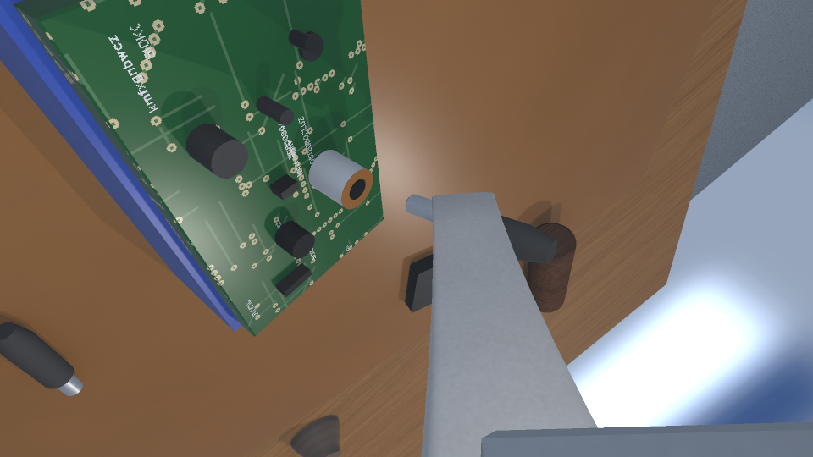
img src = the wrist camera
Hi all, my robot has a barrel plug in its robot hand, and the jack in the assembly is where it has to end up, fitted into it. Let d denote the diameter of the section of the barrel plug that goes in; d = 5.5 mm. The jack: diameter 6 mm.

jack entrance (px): (357, 189)
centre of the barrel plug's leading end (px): (409, 203)
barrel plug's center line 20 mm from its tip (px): (472, 224)
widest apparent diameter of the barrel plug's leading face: 14 px
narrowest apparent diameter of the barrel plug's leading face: 8 px
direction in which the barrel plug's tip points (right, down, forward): [-0.78, -0.30, 0.55]
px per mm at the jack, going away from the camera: 2.1
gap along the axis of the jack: 8.0 mm
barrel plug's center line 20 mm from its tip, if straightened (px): (469, 238)
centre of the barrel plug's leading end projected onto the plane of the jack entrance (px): (387, 190)
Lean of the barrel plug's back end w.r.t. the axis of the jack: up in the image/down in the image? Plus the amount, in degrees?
9° up
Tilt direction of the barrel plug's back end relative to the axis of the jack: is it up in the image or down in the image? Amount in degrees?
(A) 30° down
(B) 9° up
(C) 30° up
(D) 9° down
B
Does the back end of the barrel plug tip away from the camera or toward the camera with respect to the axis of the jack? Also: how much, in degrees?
9° toward
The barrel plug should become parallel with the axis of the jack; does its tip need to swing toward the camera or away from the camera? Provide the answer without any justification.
toward
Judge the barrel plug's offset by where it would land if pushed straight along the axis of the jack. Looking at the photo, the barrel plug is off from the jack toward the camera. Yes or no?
No
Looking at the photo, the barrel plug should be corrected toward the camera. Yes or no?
Yes
